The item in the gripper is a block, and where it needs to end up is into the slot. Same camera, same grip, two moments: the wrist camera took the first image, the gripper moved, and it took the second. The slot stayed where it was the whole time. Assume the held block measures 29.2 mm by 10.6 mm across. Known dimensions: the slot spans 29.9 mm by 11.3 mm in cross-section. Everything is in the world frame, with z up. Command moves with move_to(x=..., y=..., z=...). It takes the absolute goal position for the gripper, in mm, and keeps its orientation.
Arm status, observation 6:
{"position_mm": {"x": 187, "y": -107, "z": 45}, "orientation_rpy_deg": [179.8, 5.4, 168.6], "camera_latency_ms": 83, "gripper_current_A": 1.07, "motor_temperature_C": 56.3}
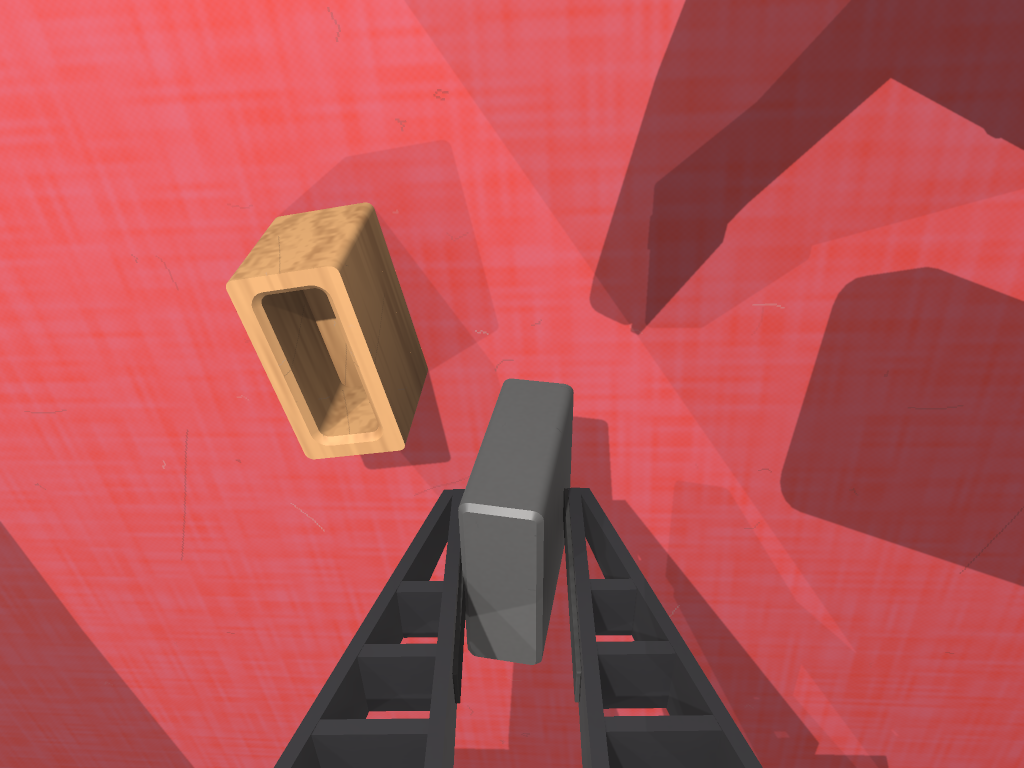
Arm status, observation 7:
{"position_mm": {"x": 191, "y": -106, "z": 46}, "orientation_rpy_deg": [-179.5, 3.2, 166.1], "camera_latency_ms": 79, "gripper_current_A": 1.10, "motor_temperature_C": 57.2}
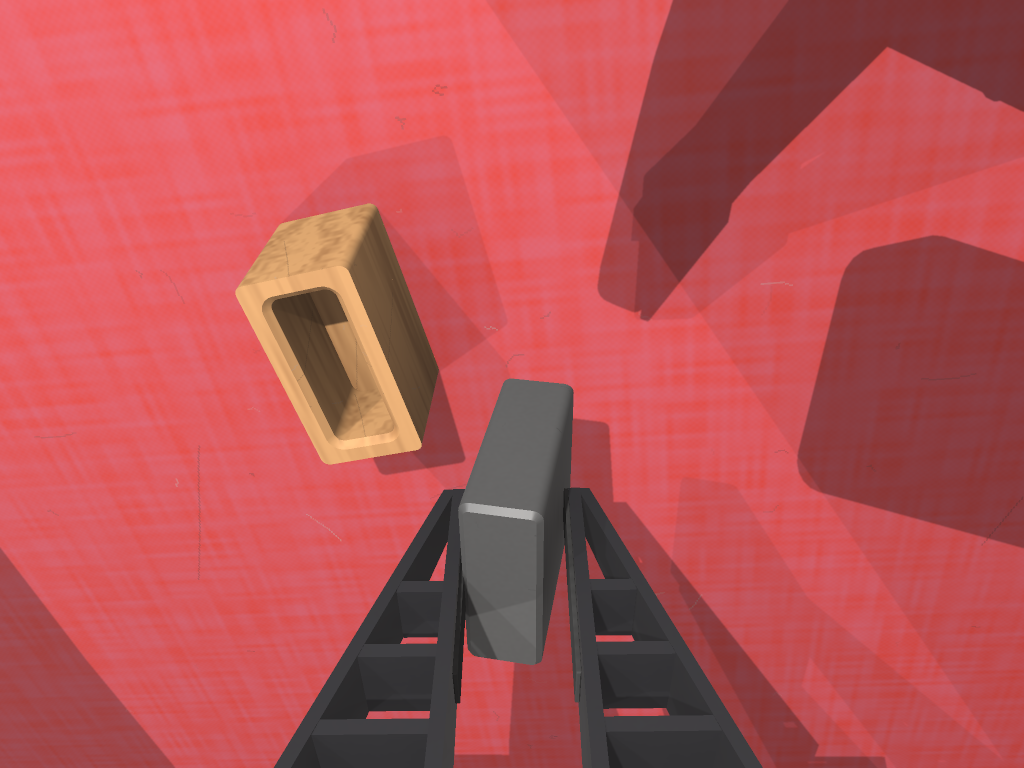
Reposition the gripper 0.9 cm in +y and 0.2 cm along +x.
move_to(x=193, y=-97, z=46)
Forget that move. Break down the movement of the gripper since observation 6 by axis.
{"x": 4, "y": 1, "z": 1}
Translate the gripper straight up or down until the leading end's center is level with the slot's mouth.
move_to(x=191, y=-106, z=34)
